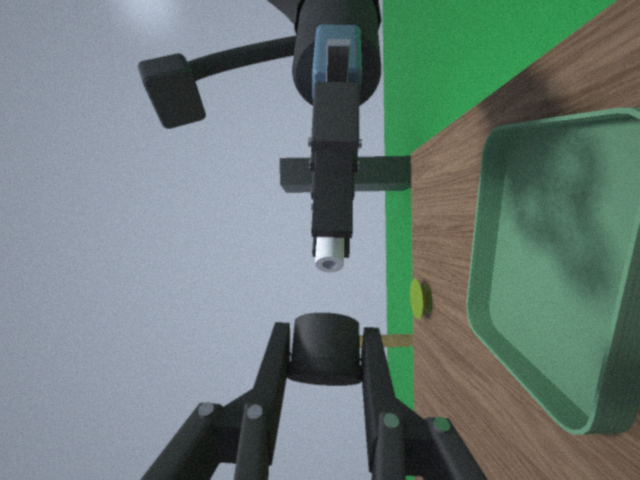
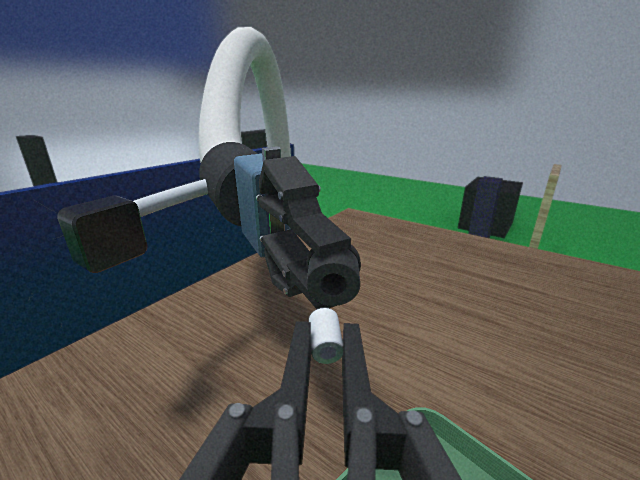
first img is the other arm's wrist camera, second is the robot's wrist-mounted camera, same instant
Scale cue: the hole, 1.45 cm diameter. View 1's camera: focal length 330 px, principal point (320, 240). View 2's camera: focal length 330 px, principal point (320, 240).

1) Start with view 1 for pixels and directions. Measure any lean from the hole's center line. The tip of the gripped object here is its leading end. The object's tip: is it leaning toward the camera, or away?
toward

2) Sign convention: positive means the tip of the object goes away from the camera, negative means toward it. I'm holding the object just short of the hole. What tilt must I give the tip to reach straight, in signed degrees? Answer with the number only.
7

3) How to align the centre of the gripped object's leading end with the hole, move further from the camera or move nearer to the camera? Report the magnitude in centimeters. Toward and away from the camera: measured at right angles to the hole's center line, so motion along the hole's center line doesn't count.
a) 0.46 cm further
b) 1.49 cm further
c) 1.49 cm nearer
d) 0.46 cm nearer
a

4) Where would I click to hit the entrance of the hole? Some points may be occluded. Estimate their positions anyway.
(326, 323)

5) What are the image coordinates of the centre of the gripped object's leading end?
(329, 264)

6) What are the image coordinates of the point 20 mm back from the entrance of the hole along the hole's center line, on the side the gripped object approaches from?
(328, 282)

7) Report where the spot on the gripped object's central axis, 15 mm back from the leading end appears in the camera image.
(330, 240)

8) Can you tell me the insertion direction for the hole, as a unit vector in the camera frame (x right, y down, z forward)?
[-0.06, 0.85, -0.52]

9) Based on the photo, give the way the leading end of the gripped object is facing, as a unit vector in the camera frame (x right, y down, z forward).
[-0.05, 0.78, -0.62]

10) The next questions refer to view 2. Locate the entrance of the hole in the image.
(333, 285)

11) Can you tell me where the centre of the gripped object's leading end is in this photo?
(323, 319)

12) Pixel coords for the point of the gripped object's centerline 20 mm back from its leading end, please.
(328, 352)

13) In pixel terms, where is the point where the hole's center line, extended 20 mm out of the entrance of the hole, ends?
(333, 309)

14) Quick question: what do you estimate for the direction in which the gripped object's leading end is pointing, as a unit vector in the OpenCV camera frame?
[-0.08, -0.48, 0.87]

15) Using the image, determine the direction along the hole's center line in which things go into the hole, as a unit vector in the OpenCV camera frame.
[0.04, -0.48, 0.87]

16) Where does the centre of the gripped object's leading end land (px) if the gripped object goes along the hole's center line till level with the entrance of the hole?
(325, 285)

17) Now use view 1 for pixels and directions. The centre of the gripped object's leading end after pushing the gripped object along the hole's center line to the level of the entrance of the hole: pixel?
(327, 319)
